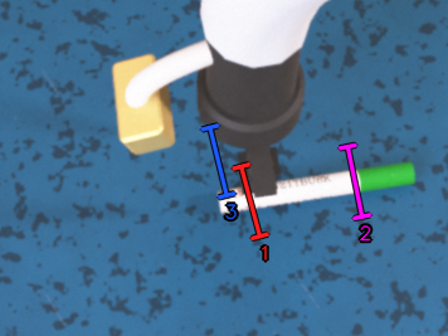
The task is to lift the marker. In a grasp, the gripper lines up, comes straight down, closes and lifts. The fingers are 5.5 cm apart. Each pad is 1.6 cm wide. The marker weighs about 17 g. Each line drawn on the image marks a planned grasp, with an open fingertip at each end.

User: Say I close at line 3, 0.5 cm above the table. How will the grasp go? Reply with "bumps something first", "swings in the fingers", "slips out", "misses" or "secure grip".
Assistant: bumps something first
